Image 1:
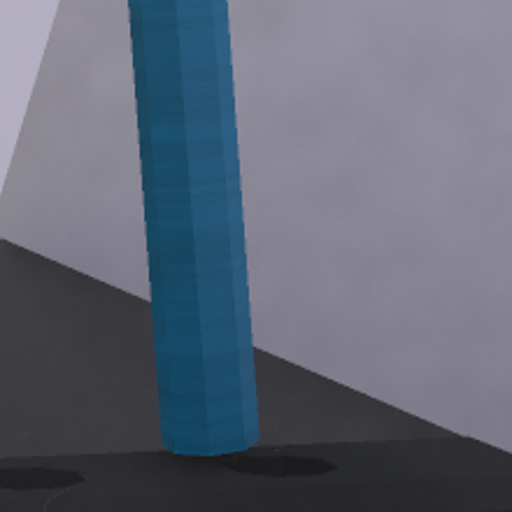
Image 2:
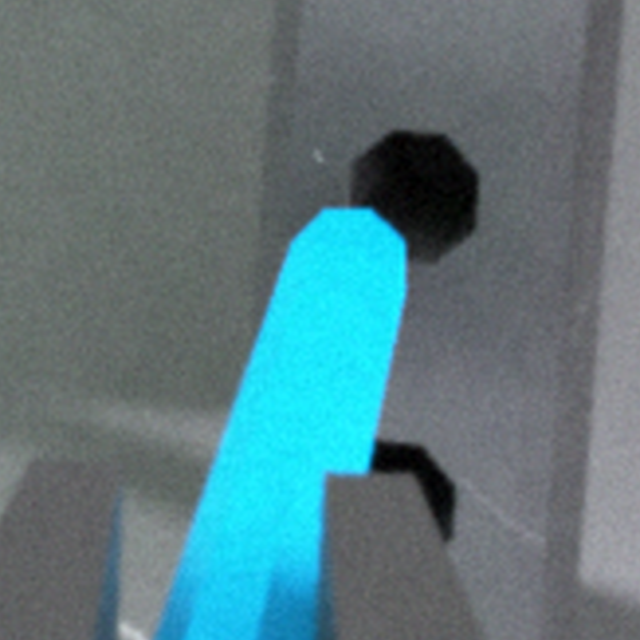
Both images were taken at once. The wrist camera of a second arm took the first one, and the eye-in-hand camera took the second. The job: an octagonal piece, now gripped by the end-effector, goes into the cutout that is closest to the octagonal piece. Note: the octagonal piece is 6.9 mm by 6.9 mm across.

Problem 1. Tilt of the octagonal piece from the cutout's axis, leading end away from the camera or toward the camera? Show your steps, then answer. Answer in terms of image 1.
If it were straight, the octagonal piece would be seen about 80° from end-on
It's seen about 74° from end-on
Its tail end leans 80 - 74 = 6° toward the camera, so its leading end points away from the camera
Answer: away

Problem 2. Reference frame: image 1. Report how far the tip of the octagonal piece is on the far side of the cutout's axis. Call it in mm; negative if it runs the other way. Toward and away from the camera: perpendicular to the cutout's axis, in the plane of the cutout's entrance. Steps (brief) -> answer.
Image 1: leading end at (210, 441), cutout at (280, 465)
Image 2: leading end at (349, 264), cutout at (413, 196)
Let g be the gap along the axis, d the offset away from image 1's camera, and s the offset to the right in image 1
s ≈ -5.2 mm
In image 1 it looks 1.7 mm out along the axis: 0.98 g + 0.19 d = 1.7
In image 2 it looks -0.4 mm across the axis (right is positive): -0.96 d - 0.28 s = -0.4
Solving: g = 1.4 mm, d = 1.9 mm
Answer: 1.9

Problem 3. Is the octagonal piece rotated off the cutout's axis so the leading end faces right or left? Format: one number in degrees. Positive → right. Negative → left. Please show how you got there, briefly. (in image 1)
Leading end at (210, 441)
30 mm back along its center line: (181, 49)
If it were straight, that would be at (208, 48)
The difference has a component of 26.4 px left
At about 13.16 px/mm, that's 26.4 / 13.16 = 2.0 mm
Its tail end leans asin(2.0 / 30) = 4° that way, so its leading end points right
Answer: 4

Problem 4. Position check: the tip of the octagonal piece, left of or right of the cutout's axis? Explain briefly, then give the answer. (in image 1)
Leading end at (210, 441), cutout at (280, 465)
Gap along the axis ≈ 1.3 mm
Pushed straight in, it lands at (210, 459)
Its miss has a component of 69.5 px left
Scale that way ≈ 13.3 px/mm
Offset = 69.5 / 13.3 = 5.2 mm
Answer: left

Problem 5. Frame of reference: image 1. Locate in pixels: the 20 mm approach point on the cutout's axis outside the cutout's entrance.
(278, 197)

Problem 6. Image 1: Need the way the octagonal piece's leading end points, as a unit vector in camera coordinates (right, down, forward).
[0.08, 1.00, 0.06]

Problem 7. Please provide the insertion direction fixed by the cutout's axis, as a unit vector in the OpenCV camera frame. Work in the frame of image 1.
[0.00, 1.00, -0.05]

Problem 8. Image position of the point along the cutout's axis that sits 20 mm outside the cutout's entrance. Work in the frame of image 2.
(363, 258)

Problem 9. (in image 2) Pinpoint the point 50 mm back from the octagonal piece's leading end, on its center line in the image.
(257, 592)

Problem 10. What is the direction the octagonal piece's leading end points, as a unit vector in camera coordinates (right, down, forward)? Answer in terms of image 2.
[0.12, -0.14, 0.98]

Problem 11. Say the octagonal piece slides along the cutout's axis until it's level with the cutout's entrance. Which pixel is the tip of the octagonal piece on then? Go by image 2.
(352, 260)

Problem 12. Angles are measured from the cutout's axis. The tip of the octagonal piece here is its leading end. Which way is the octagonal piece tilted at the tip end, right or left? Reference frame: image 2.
Left

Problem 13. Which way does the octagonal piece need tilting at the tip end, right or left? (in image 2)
Right
